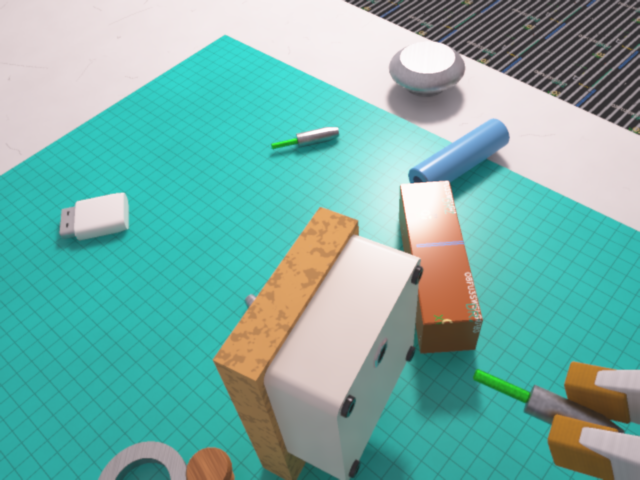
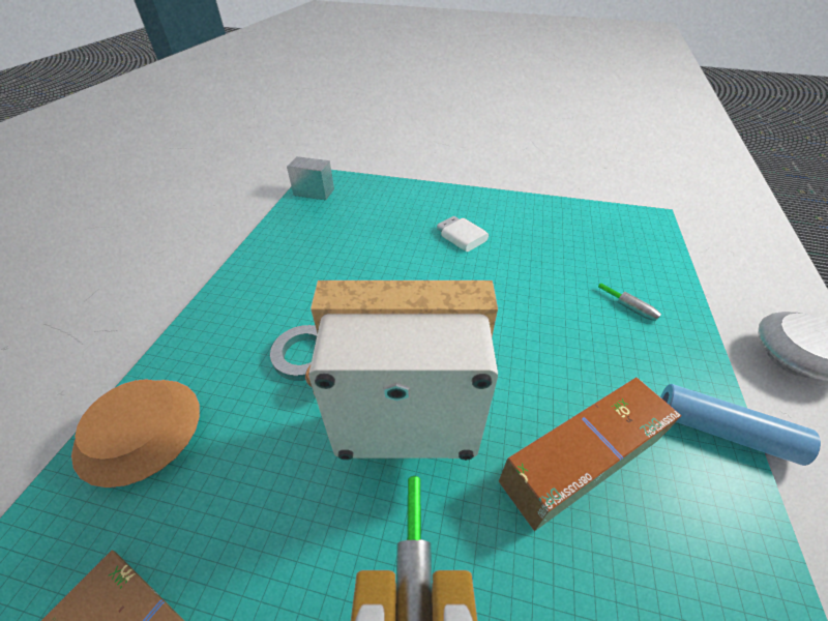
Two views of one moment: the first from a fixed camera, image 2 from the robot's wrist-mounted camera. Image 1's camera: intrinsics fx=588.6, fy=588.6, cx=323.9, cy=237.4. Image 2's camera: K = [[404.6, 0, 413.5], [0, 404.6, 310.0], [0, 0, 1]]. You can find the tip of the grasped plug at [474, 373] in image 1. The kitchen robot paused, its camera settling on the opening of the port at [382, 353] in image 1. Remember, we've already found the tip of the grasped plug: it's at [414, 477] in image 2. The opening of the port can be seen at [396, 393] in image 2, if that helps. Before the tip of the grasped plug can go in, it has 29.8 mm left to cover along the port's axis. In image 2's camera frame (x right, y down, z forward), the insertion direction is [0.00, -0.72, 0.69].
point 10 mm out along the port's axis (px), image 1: [409, 365]
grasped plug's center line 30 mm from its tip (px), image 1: [567, 415]
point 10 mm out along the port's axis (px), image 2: [395, 419]
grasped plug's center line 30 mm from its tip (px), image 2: [414, 596]
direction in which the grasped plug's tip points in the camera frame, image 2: [0.00, -0.76, 0.65]
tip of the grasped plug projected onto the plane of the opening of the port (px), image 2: [414, 393]
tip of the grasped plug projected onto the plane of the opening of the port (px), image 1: [390, 338]
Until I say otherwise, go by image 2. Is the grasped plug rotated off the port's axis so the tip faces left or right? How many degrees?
0°
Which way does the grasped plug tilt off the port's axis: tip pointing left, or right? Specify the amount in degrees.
0°
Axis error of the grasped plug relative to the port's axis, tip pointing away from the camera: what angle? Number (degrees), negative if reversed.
-3
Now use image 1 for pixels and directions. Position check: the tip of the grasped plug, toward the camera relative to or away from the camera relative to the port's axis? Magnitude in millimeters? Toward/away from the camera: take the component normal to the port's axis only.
away, 3 mm
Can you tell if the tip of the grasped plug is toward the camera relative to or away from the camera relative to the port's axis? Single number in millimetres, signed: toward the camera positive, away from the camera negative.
-3
